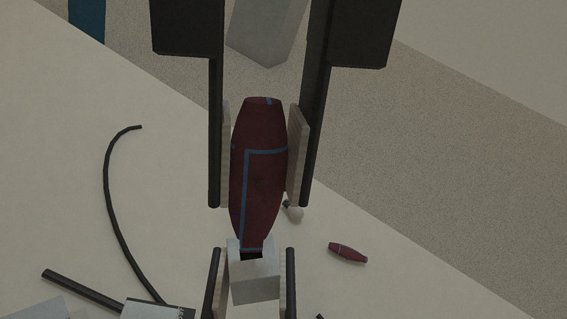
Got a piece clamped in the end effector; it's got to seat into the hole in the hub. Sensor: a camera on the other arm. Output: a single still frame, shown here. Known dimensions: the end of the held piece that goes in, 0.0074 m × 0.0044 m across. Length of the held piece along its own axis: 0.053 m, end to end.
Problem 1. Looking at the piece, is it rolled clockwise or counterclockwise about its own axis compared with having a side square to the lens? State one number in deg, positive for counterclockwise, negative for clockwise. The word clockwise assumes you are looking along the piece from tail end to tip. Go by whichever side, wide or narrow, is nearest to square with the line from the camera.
8
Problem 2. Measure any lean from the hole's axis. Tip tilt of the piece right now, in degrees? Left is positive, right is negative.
+7°
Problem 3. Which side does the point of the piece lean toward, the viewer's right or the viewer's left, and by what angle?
The viewer's left, 7°
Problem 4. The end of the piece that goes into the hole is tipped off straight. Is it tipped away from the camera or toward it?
toward
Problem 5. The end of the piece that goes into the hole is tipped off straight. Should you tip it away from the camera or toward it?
away
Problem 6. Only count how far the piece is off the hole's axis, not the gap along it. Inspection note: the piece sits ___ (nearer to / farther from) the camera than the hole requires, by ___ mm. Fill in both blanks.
Nearer to, 1.4 mm
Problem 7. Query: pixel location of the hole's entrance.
(250, 253)
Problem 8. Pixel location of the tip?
(250, 248)
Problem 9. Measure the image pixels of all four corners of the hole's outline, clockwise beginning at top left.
(239, 249), (261, 246), (262, 257), (240, 261)
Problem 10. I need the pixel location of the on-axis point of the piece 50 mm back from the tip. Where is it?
(262, 110)
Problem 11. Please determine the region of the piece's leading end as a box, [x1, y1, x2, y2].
[239, 243, 262, 253]
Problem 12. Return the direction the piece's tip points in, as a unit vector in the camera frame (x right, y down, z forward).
[-0.11, 0.86, 0.50]
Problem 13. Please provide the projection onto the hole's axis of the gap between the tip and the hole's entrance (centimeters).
0.54 cm
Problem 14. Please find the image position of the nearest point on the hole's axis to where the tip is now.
(250, 244)
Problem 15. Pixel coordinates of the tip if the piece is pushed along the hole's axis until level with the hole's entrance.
(251, 256)
